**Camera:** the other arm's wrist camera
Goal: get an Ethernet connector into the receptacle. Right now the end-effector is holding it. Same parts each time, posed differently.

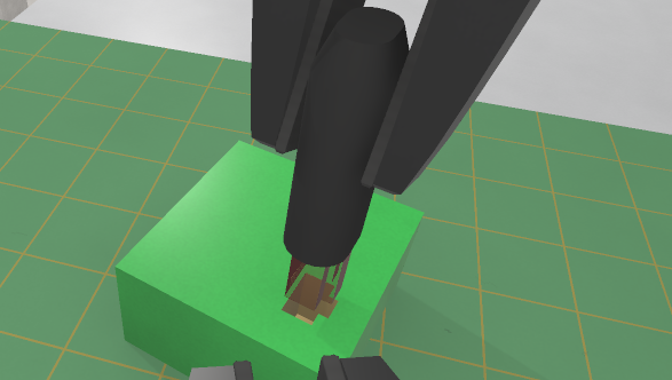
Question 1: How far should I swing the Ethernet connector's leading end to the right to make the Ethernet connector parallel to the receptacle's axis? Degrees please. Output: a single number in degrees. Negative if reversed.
0
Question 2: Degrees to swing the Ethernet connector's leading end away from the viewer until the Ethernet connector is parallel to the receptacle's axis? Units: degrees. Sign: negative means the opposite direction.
0
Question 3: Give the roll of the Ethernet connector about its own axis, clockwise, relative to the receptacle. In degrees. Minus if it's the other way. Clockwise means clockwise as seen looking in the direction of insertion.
0
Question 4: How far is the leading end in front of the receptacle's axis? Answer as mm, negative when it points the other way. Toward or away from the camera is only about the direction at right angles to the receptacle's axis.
0.0
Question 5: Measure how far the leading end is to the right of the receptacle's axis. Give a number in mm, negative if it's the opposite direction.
0.0
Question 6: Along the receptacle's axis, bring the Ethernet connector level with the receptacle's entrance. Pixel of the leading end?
(308, 297)

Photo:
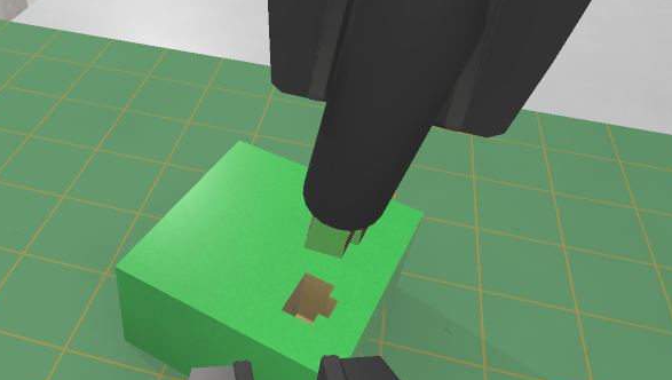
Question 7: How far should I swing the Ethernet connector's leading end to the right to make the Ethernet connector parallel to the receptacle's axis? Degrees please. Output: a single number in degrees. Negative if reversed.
4
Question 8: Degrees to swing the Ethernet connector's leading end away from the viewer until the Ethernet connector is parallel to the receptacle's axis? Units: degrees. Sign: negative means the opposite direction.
-18
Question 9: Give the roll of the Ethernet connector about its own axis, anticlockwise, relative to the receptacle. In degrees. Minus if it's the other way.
14
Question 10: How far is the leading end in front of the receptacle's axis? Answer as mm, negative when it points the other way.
4.2
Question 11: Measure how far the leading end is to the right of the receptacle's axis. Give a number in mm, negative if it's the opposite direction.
0.8
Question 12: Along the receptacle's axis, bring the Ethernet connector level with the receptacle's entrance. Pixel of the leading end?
(308, 314)

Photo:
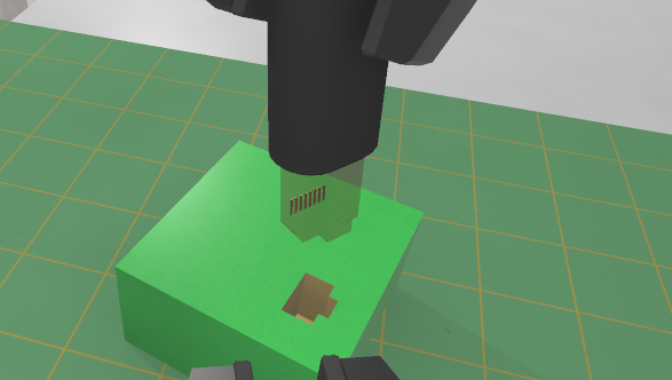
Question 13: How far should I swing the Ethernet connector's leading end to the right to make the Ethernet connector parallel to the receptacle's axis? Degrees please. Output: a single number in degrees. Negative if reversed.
-6
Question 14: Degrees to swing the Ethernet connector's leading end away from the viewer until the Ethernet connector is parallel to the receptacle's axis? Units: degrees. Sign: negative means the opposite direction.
2
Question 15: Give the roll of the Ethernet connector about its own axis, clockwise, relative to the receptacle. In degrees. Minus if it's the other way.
29
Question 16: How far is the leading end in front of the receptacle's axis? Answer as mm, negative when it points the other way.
4.5
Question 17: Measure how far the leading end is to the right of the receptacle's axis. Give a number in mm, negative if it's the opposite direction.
-1.3
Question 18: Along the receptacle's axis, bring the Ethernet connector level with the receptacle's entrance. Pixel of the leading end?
(298, 313)

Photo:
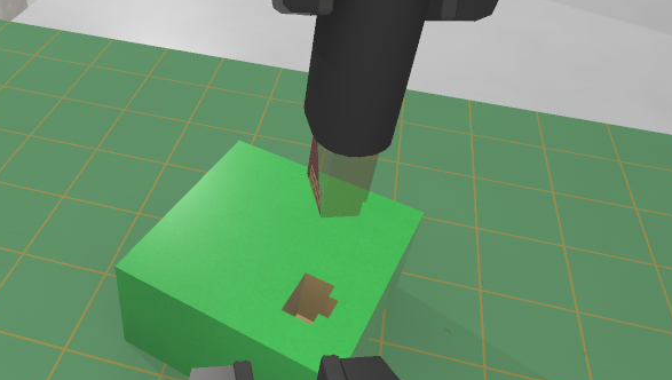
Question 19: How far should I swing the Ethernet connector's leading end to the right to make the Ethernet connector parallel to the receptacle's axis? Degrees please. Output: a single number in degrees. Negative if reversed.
-1
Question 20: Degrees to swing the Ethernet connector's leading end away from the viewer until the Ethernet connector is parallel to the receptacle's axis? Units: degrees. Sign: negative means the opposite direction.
0
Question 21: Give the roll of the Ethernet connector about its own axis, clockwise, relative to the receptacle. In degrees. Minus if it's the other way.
-37
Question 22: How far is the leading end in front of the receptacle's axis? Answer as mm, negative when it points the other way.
-0.1
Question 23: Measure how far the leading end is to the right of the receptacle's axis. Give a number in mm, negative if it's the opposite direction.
0.0
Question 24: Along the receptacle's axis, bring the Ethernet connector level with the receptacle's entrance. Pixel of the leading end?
(308, 297)

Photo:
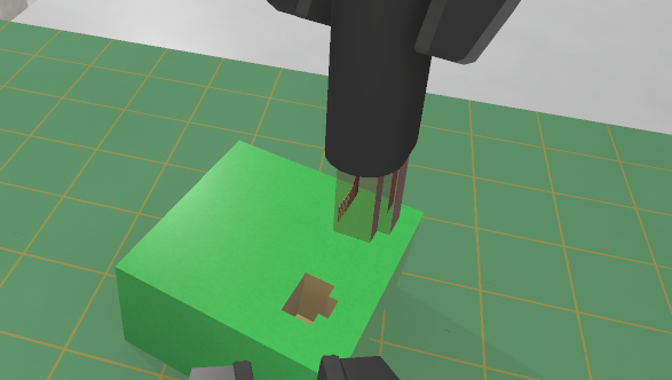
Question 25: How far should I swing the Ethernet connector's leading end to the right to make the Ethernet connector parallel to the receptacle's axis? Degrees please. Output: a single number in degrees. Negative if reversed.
-7
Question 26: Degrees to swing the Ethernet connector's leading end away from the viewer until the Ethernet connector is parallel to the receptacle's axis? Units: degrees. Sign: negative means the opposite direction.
2
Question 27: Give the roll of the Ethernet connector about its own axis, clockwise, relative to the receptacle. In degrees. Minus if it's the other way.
0
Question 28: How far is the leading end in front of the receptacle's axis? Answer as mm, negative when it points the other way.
0.8
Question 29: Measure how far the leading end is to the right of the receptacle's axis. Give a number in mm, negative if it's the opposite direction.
6.3
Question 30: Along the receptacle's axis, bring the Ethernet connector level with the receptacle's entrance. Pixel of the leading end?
(337, 308)

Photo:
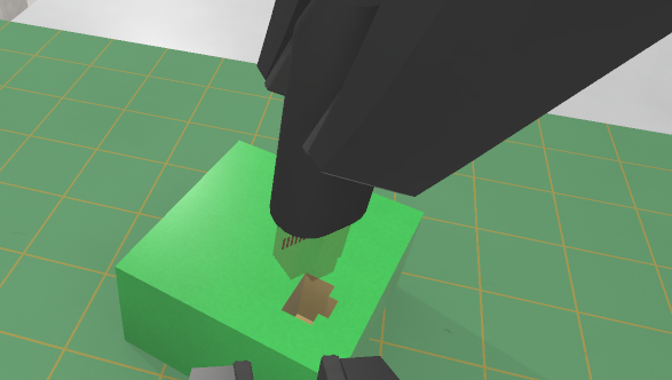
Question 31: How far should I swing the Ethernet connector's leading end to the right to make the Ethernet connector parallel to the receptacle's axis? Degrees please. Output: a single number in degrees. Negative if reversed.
1
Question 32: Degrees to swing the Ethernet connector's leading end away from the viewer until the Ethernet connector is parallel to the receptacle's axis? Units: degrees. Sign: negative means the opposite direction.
-6
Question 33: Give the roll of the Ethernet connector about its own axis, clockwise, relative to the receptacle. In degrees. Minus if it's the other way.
30
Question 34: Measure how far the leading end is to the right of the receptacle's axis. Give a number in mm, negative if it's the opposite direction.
-2.1
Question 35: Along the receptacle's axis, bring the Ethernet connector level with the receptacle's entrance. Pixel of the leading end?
(298, 296)

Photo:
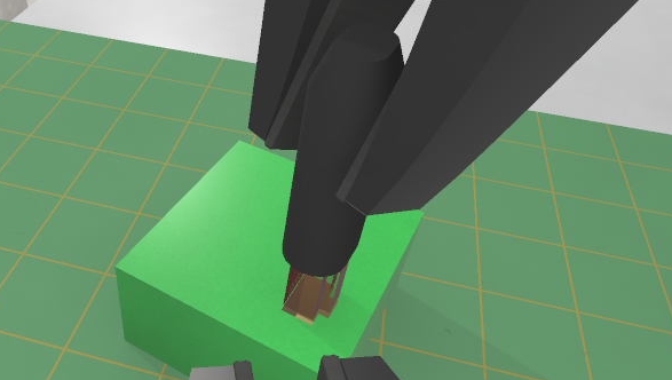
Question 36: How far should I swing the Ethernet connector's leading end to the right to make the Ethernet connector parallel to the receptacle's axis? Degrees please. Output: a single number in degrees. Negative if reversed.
0
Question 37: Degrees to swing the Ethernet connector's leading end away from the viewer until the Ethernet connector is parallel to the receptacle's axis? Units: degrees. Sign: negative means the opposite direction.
0
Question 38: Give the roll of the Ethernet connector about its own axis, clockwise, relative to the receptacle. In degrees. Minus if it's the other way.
0
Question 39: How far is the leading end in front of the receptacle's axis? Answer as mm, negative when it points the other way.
0.1
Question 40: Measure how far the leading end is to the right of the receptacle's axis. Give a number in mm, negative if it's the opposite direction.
0.0
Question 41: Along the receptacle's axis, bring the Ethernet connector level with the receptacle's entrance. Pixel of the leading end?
(308, 298)

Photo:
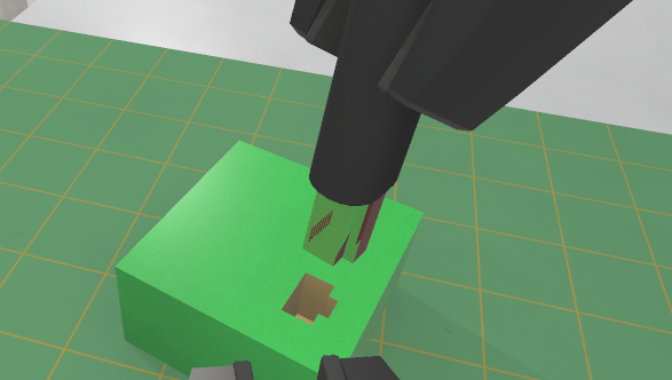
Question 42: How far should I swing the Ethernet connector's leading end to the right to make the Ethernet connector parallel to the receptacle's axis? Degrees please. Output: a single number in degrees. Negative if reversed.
2
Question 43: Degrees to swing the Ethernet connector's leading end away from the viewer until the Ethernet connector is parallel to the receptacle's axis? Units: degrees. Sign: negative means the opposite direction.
6
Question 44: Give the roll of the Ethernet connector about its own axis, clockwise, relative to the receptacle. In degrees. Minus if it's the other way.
8
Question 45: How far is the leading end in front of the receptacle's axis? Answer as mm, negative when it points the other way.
0.6
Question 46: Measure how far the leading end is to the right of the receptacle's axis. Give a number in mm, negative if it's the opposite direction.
2.2
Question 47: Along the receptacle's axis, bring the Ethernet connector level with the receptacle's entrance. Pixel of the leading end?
(318, 302)
